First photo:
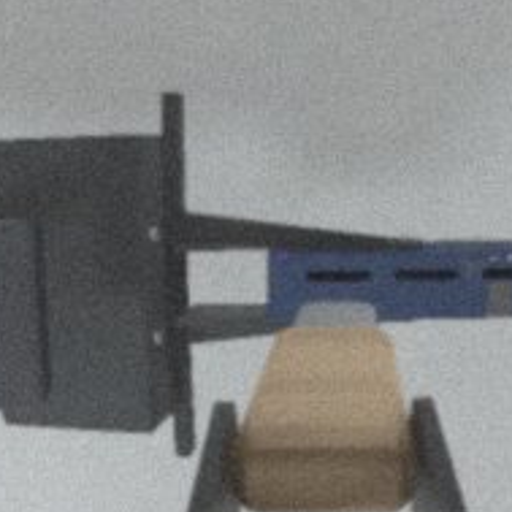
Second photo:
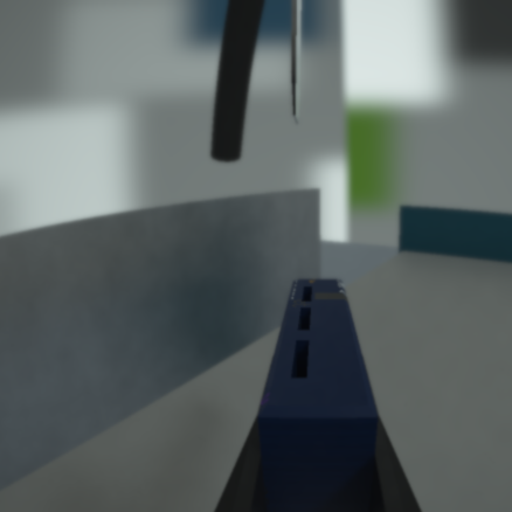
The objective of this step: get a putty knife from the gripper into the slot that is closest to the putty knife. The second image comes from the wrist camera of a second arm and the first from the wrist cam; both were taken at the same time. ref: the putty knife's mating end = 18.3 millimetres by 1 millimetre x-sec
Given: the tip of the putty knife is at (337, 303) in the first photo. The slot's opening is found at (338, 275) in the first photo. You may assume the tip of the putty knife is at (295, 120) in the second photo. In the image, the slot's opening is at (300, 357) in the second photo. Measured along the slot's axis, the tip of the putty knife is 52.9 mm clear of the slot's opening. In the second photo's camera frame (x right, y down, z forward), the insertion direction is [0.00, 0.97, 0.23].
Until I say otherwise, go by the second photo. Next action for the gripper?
It's lined up and straight, so push it straight in.
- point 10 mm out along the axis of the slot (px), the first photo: (338, 280)
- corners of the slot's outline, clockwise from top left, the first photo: (305, 271), (371, 270), (371, 280), (305, 281)
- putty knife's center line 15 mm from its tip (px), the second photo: (296, 55)
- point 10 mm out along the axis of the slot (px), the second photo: (300, 316)
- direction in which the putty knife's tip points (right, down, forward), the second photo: [0.00, 0.97, 0.24]
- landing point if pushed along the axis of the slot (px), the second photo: (298, 356)
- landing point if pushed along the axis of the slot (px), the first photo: (340, 273)
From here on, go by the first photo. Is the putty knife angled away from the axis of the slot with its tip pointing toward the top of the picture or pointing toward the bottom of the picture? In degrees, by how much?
0°
